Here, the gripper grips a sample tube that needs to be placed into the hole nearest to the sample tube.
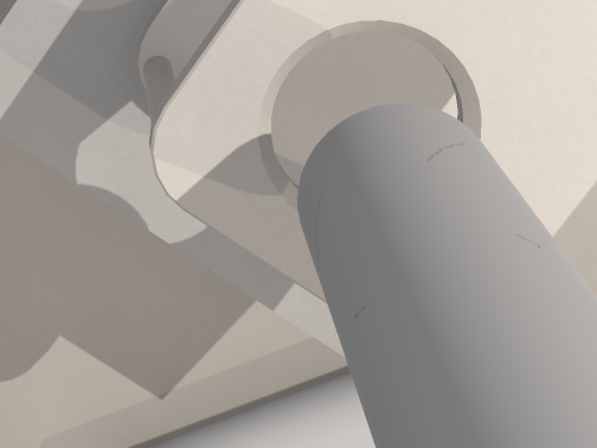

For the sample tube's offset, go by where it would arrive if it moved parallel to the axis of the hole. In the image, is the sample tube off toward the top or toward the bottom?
Bottom
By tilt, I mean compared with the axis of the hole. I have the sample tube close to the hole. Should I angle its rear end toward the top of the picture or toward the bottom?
Top
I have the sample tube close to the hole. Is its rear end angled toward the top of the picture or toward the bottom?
Bottom
